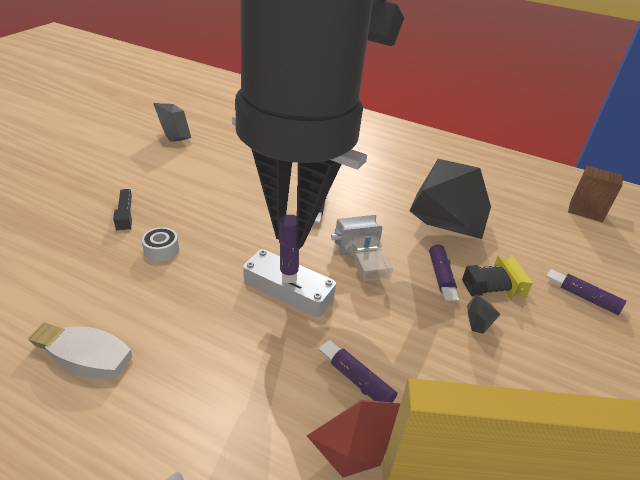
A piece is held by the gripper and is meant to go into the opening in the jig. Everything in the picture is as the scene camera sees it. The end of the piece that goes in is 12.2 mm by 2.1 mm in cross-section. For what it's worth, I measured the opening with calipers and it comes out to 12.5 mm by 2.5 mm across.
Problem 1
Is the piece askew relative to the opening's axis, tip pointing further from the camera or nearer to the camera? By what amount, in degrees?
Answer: Further, 1.5 deg
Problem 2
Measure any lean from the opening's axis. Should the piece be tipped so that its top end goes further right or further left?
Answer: right
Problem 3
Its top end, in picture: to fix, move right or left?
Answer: right
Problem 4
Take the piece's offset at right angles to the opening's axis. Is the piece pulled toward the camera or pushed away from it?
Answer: pushed
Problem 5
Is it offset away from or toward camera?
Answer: Away
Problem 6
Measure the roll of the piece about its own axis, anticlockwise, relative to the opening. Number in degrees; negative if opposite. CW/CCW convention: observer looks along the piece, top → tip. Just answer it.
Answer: 31.5
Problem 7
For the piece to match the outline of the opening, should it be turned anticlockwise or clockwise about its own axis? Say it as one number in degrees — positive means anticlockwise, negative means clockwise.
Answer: -31.5
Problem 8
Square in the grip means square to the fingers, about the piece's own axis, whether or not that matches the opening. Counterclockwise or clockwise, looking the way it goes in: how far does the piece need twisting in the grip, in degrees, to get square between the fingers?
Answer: clockwise, 31.5 degrees
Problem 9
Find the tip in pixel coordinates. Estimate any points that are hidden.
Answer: (289, 281)
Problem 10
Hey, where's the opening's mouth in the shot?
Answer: (294, 285)
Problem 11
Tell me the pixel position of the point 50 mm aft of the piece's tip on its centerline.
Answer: (289, 236)
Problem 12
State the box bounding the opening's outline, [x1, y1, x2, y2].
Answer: [287, 281, 301, 289]
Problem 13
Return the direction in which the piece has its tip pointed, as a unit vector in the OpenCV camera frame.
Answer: [-0.04, 0.76, 0.65]
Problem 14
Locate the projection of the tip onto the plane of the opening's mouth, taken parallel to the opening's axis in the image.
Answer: (289, 282)
